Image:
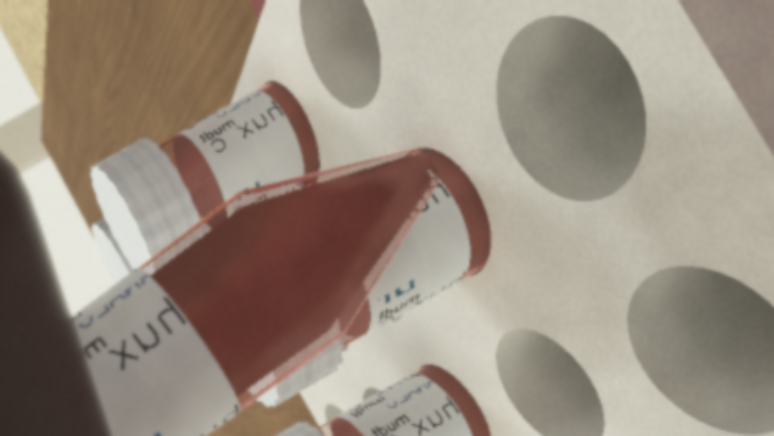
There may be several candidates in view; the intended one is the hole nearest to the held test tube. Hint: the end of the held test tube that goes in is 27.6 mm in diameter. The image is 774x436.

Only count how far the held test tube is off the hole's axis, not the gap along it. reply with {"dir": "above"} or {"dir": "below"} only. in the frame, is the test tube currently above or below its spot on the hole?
{"dir": "above"}

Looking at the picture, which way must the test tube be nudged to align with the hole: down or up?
Down

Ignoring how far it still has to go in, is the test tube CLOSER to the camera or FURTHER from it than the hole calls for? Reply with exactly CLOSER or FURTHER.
FURTHER

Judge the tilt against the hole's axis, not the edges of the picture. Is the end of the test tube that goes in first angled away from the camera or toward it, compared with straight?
toward

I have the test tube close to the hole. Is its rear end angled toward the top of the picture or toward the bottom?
Bottom
